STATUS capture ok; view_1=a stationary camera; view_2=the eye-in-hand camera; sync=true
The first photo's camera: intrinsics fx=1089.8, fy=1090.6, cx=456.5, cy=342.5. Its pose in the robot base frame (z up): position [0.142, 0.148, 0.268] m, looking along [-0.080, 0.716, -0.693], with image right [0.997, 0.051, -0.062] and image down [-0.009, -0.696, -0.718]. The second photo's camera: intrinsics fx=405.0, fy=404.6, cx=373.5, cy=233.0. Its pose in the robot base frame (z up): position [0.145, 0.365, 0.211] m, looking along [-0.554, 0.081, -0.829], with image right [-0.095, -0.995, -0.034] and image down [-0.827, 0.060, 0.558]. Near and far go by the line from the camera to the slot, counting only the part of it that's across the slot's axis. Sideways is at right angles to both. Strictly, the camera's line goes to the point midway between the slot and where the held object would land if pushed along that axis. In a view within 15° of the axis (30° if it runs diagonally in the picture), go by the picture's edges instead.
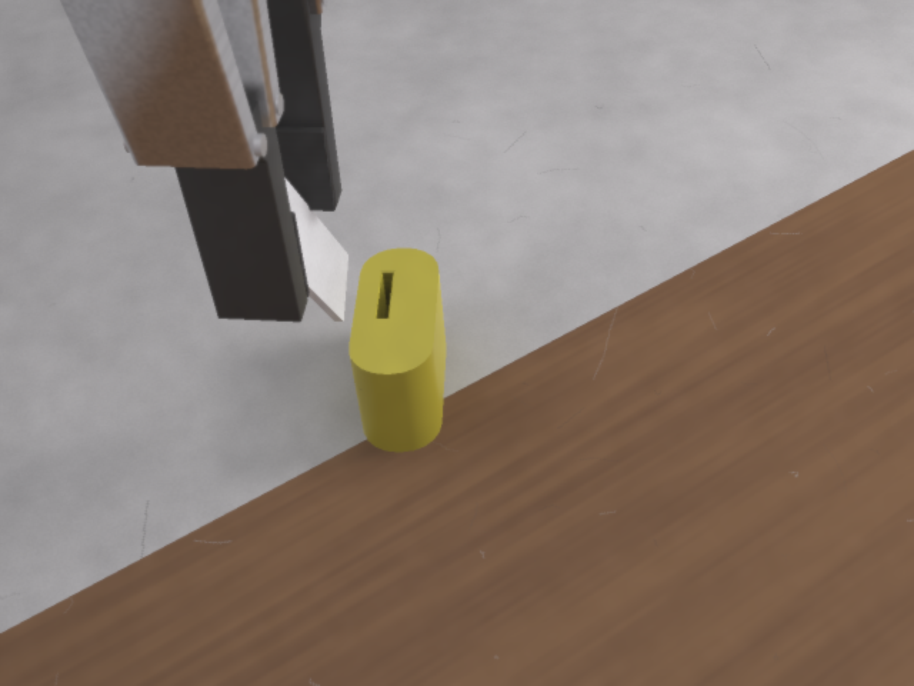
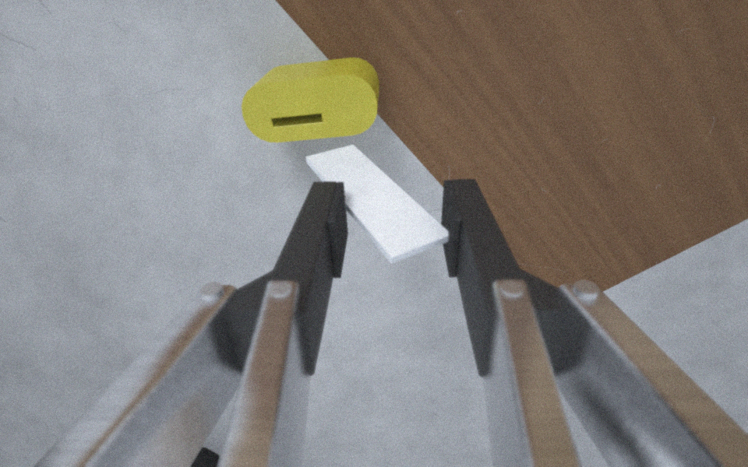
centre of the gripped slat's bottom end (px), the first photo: (342, 288)
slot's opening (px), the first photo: (384, 294)
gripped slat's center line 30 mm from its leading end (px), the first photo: (310, 253)
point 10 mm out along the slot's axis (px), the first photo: (381, 270)
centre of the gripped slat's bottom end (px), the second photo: (330, 153)
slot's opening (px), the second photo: (297, 120)
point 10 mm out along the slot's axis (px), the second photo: (292, 128)
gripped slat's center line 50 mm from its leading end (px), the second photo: (389, 214)
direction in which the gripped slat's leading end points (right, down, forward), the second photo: [-0.47, -0.55, 0.69]
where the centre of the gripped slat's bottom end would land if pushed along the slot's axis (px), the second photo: (334, 139)
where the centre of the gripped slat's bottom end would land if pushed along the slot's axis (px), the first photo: (349, 327)
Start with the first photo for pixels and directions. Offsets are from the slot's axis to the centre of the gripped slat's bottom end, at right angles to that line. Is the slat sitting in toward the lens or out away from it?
in
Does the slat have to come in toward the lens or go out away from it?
out
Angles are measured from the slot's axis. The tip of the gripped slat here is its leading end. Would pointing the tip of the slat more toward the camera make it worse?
No
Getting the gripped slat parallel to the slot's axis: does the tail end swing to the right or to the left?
right
